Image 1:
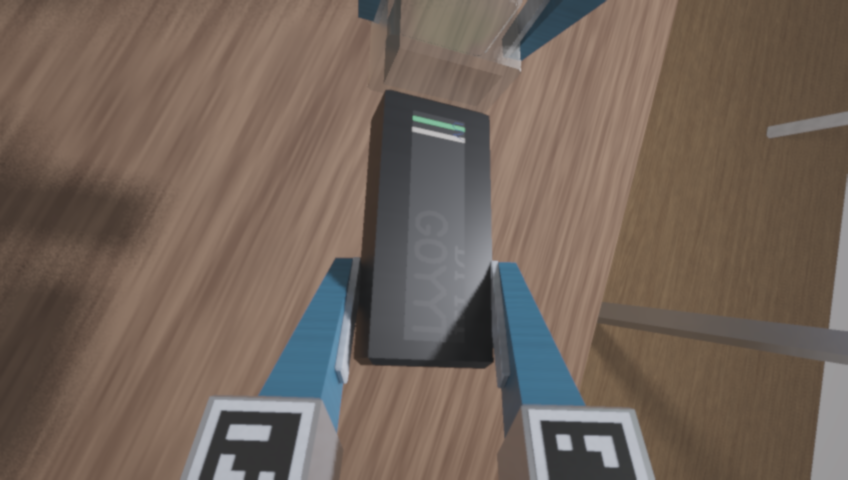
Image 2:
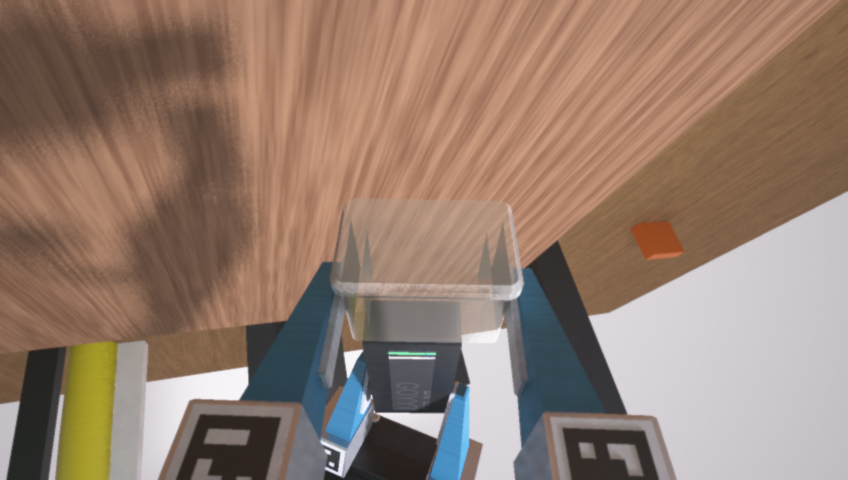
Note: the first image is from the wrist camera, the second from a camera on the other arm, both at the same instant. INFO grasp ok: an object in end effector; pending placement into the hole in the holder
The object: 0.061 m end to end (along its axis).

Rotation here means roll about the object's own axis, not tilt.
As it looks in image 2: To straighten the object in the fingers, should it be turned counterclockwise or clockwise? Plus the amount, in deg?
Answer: 21° clockwise
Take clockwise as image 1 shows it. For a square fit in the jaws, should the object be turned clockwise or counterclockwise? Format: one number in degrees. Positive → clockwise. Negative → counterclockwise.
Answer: -21
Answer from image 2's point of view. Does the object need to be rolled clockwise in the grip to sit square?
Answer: Yes
